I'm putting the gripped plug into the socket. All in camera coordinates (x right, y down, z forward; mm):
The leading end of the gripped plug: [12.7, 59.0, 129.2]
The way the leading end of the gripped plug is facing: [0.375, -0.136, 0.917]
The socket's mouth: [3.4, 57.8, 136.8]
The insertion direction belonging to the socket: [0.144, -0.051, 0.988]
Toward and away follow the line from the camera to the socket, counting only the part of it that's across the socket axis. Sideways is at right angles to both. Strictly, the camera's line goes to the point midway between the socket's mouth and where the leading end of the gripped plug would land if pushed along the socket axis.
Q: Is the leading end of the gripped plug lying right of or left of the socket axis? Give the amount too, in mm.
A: 10 mm right
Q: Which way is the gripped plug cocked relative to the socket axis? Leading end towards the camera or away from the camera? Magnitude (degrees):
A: 7° towards
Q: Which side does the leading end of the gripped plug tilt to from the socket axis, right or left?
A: Right
